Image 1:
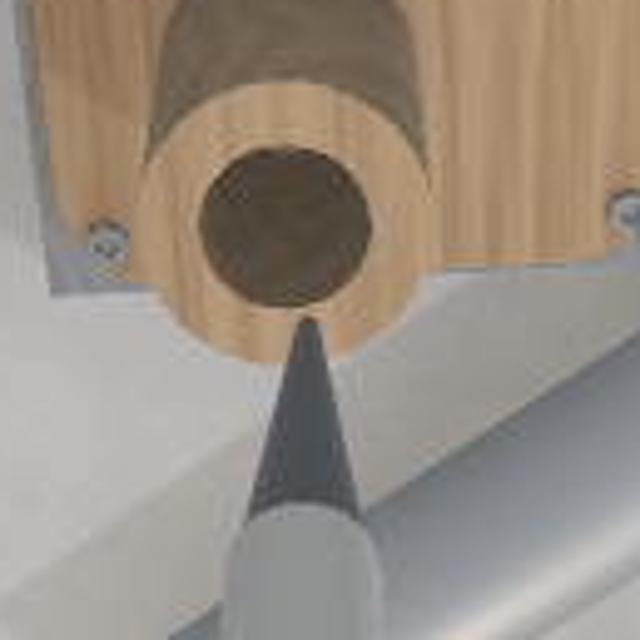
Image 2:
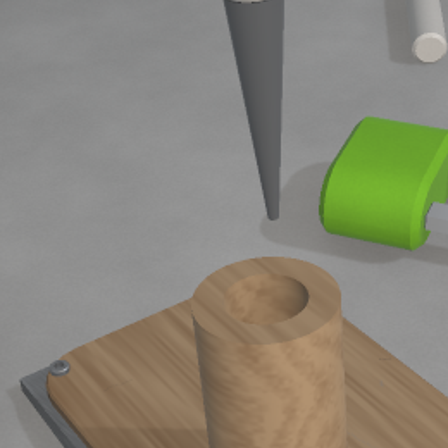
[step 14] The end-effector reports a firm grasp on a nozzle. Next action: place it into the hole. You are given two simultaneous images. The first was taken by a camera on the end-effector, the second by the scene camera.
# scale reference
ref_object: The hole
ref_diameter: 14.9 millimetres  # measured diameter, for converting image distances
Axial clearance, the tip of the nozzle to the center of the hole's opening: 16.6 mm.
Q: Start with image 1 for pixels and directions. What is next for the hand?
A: It's lined up and straight, so guide it straight in.
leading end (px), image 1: [307, 325]
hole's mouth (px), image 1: [285, 228]
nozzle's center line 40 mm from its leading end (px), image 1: [302, 570]
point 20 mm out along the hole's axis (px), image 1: [283, 323]
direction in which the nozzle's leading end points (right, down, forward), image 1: [0.02, -0.56, 0.83]
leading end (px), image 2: [273, 217]
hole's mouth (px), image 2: [265, 298]
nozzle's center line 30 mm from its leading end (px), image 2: [258, 48]
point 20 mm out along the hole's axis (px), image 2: [256, 198]
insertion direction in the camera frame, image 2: [0.12, 0.82, 0.56]
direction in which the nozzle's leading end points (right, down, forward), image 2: [0.12, 0.82, 0.56]
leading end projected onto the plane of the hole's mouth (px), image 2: [280, 299]
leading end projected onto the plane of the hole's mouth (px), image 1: [307, 246]

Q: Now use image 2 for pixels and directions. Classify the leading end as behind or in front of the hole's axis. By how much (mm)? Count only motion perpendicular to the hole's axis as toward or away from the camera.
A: in front, 0.6 mm
